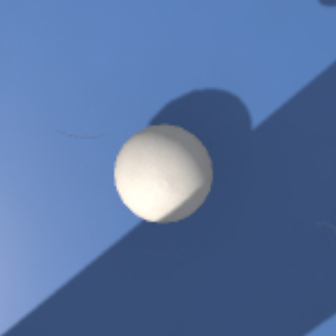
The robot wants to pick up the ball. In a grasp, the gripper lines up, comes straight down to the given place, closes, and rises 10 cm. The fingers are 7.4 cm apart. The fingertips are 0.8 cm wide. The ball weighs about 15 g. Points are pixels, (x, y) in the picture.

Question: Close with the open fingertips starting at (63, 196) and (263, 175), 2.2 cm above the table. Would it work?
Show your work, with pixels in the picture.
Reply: Way in: clear.
The fingers overlap it by 1.5 cm from their tips.
Width at the pads: 3.4 cm
Once gripped, the pads press on it about 10° from head-on.
Weight: about 15 g
Center of mass: (163, 173), 0.4 cm horizontally from the middle of where it's gripped
The pads can hold that.
Answer: Yes.
